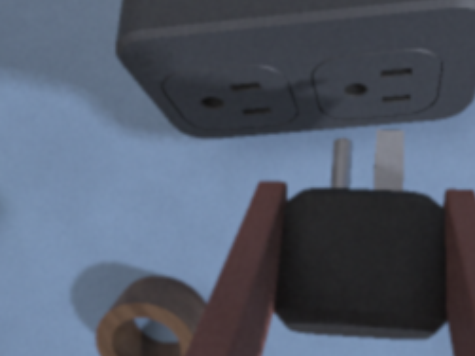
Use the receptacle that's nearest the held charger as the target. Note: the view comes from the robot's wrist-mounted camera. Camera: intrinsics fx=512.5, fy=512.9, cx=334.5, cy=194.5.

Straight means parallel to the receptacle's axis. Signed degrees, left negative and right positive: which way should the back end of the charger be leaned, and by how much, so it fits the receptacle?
+6°
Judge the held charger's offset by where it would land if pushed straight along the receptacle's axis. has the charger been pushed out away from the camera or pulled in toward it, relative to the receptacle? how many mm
pulled in toward the camera, 9.2 mm
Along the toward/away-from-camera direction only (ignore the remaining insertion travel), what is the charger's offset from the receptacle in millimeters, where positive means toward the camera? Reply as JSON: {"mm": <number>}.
{"mm": 9.2}
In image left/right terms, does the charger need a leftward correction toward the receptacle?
No
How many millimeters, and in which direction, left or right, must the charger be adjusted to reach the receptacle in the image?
3.5 mm, right
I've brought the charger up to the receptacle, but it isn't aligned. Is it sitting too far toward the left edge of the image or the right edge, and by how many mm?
The left edge, 3.5 mm
